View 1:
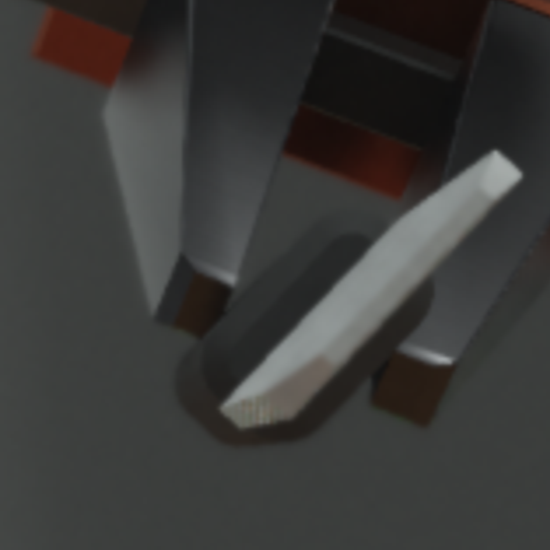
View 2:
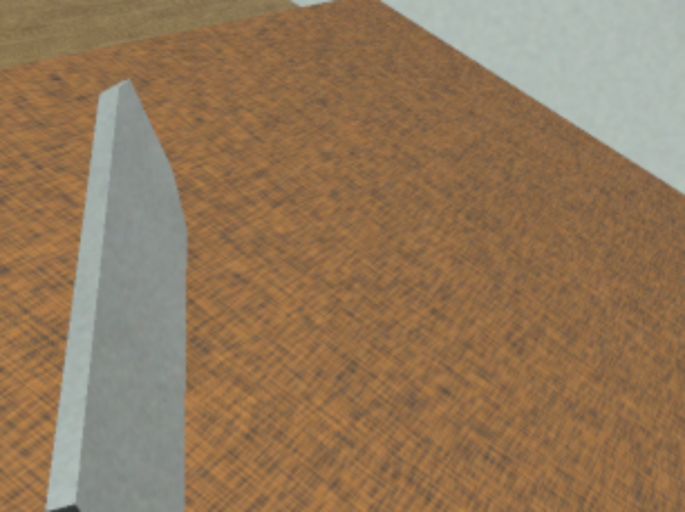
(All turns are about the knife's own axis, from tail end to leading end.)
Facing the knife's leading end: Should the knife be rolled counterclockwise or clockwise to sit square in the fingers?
Counterclockwise

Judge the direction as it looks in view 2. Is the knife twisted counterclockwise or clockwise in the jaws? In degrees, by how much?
21 deg counterclockwise

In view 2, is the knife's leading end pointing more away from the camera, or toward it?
Away

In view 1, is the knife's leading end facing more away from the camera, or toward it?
Toward

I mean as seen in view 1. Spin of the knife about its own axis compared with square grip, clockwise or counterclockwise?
Clockwise

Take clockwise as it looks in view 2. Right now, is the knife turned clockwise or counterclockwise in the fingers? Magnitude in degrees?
21 deg counterclockwise
